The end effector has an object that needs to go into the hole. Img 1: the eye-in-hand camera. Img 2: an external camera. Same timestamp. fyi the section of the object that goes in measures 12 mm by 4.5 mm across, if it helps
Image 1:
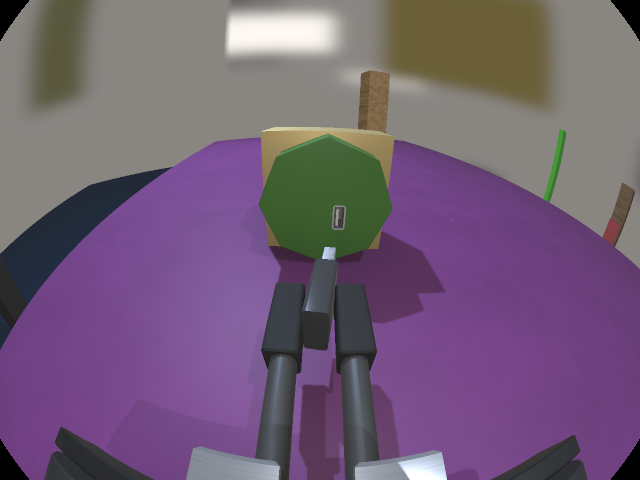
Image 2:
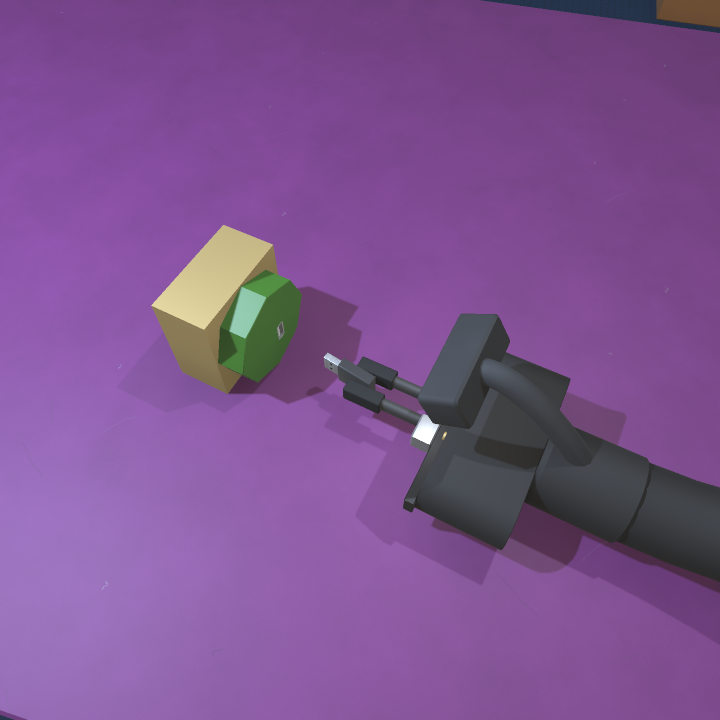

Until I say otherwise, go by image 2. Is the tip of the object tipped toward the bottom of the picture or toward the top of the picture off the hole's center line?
Up
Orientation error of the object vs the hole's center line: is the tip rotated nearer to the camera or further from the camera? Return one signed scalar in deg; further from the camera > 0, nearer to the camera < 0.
4
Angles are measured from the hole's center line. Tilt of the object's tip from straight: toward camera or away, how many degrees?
Away, 4°
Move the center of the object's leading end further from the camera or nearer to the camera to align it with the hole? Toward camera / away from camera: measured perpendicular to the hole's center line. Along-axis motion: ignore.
Further
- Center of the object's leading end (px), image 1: x=329, y=259
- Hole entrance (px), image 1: x=338, y=218
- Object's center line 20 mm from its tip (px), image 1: x=323, y=294
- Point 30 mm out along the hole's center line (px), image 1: x=343, y=248
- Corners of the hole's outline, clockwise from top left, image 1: x=334, y=206, x=344, y=207, x=342, y=228, x=333, y=228
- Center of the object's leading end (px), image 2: x=326, y=359
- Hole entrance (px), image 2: x=280, y=330
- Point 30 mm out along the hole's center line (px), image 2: x=320, y=348
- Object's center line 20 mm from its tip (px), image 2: x=351, y=375
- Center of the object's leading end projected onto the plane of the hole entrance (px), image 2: x=276, y=337
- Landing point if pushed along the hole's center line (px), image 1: x=328, y=218
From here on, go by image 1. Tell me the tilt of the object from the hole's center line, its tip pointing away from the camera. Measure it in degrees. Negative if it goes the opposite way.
1
